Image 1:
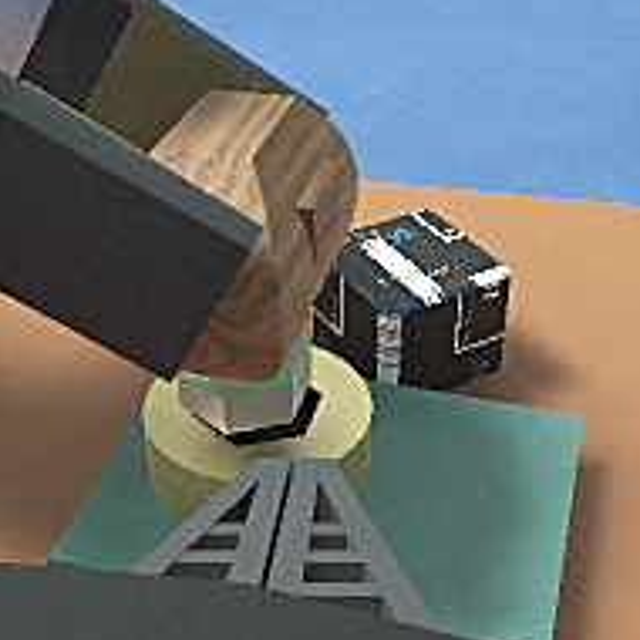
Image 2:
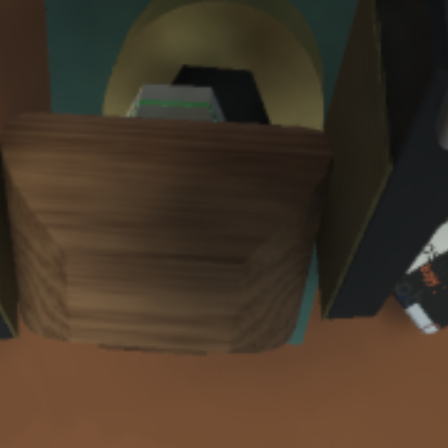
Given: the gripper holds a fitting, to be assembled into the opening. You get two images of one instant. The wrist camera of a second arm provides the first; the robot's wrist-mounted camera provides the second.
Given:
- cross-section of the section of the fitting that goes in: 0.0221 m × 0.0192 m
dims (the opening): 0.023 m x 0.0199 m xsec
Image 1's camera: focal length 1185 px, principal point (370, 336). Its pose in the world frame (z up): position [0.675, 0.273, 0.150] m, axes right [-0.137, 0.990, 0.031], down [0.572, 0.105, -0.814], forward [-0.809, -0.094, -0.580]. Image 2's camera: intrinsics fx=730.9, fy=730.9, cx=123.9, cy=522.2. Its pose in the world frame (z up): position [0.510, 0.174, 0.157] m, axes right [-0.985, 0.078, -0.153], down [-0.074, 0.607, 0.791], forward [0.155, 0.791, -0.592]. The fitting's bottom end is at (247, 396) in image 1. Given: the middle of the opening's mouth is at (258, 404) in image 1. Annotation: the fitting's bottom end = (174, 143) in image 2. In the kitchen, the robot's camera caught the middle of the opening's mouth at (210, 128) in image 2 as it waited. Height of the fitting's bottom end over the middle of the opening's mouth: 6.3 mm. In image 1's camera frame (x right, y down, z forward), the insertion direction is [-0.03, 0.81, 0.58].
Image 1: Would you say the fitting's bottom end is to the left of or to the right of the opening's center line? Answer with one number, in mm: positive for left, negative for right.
+1.8

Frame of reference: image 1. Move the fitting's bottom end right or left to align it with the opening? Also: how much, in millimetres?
right, 1.8 mm

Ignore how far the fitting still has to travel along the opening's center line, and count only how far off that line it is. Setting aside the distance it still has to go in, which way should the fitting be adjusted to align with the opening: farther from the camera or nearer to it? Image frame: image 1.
Farther

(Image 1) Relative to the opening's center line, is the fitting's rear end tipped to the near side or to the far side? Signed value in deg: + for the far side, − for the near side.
+3.3

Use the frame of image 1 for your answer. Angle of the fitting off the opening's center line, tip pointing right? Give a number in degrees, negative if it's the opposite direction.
+1.3

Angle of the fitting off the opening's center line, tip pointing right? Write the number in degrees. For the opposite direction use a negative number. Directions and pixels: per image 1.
+1.3
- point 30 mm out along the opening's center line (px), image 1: (253, 255)
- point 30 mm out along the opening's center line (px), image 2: (194, 220)
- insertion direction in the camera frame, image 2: [0.15, -0.79, 0.59]
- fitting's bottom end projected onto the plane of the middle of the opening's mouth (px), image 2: (178, 126)
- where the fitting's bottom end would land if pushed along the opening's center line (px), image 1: (248, 425)

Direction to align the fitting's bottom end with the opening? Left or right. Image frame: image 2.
right
